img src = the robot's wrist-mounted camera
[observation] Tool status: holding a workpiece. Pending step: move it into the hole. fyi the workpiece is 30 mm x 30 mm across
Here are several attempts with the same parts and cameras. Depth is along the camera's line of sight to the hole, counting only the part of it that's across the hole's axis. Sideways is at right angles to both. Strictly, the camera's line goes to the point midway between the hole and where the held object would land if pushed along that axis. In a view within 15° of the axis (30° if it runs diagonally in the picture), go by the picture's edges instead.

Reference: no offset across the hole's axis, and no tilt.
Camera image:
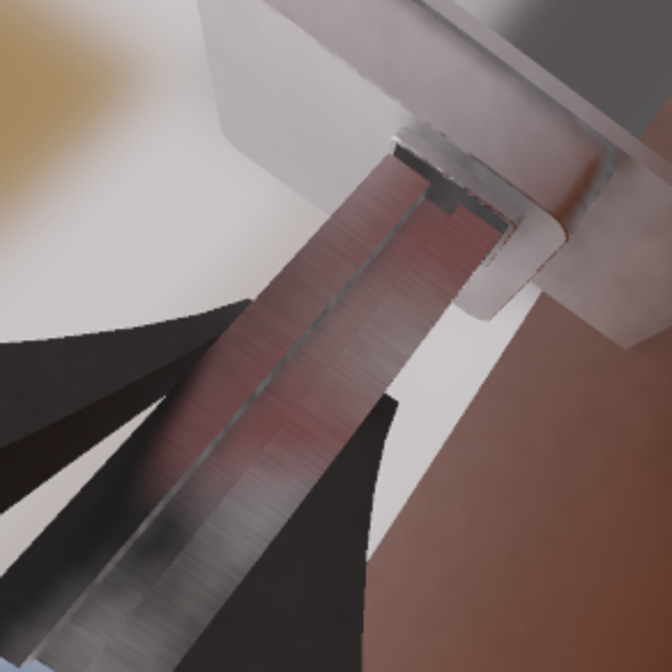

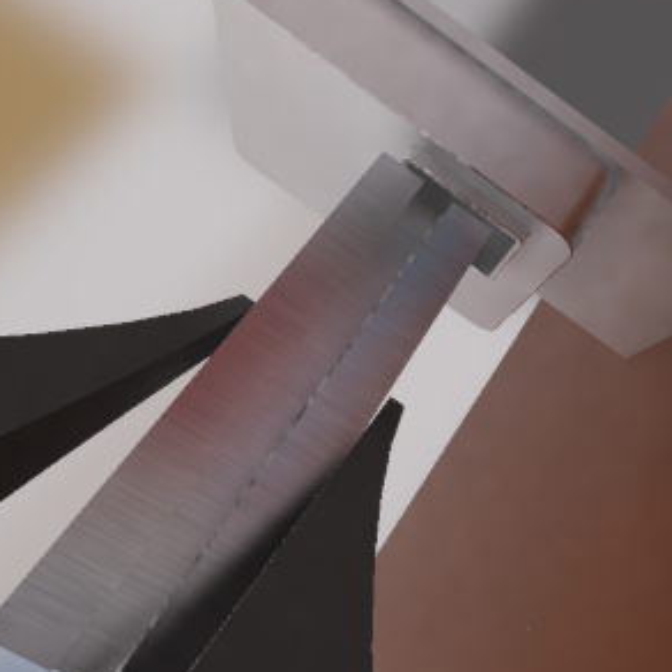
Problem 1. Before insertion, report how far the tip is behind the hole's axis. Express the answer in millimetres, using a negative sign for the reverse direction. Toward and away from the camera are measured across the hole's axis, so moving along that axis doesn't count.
0
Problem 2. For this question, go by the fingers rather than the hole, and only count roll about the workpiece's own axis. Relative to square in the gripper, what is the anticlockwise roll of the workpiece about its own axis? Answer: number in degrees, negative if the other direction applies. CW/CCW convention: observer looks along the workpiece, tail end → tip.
-7.1
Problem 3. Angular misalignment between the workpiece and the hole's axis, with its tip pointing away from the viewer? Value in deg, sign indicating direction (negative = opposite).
+9.0
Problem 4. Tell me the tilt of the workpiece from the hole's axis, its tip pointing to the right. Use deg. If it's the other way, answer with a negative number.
-3.3

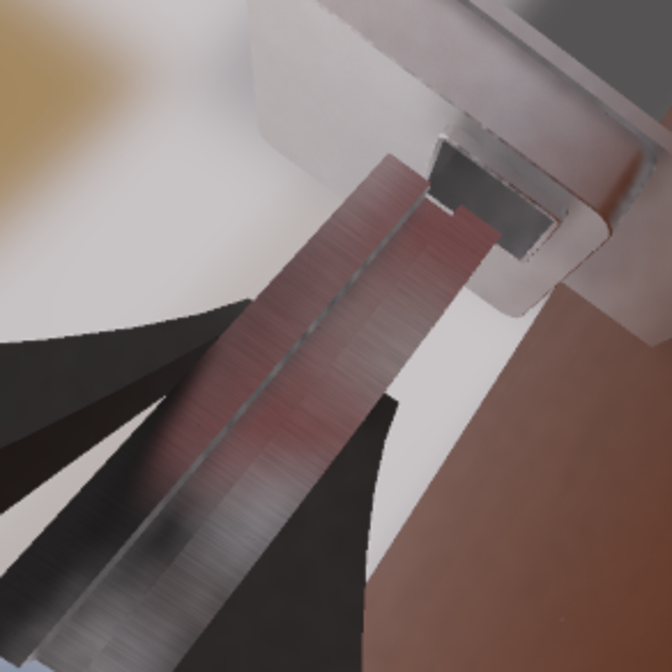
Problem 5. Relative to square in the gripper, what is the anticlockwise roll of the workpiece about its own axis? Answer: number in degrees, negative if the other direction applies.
0.0
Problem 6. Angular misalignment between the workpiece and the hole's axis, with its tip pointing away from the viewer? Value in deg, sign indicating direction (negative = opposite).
-0.1
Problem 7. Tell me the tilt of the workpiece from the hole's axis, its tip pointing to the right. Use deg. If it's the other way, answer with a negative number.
-0.2

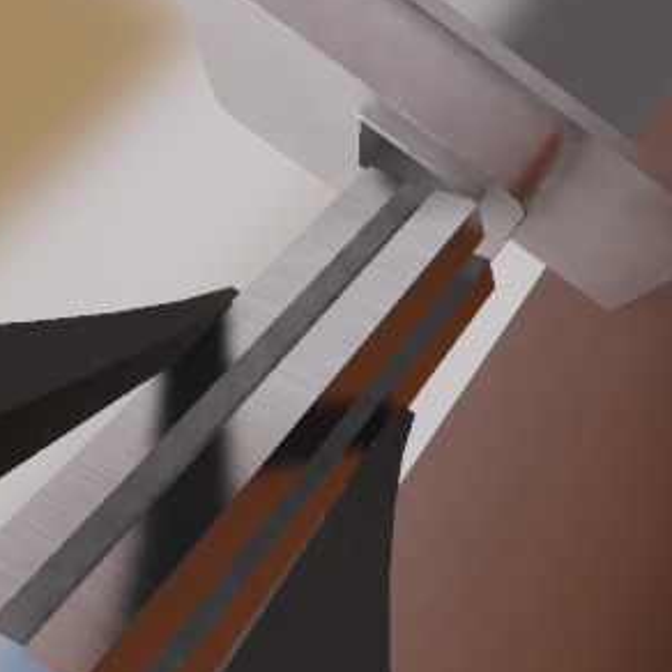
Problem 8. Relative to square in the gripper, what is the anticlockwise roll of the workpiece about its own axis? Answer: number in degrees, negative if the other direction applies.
+29.7
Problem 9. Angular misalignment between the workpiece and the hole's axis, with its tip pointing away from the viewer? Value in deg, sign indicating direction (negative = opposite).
+13.8
